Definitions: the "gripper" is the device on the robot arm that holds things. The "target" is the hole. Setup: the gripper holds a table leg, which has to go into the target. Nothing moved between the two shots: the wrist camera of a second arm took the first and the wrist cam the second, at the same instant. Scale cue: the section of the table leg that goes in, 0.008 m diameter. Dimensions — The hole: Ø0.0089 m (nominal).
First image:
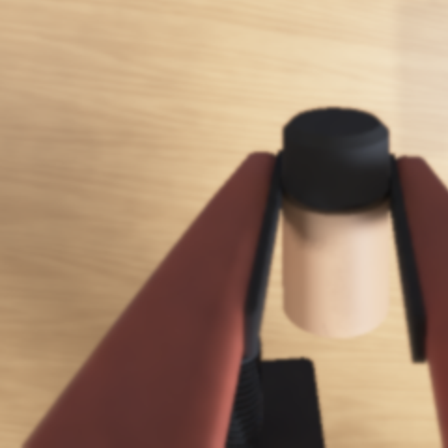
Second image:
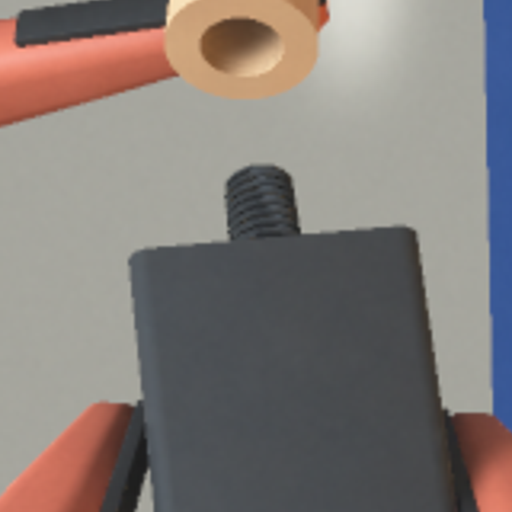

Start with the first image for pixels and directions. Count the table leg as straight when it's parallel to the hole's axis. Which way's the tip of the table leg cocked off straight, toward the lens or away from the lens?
Toward

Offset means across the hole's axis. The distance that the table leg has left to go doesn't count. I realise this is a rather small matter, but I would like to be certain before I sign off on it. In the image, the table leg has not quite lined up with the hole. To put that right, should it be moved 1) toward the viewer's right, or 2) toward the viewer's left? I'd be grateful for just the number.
1

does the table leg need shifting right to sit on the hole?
yes

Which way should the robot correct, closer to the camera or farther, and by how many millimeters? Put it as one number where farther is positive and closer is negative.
-0.8 mm

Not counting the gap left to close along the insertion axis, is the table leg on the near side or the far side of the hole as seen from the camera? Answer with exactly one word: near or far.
far

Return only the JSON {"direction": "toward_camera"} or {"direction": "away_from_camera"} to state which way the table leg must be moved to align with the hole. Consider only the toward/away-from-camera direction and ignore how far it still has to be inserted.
{"direction": "toward_camera"}
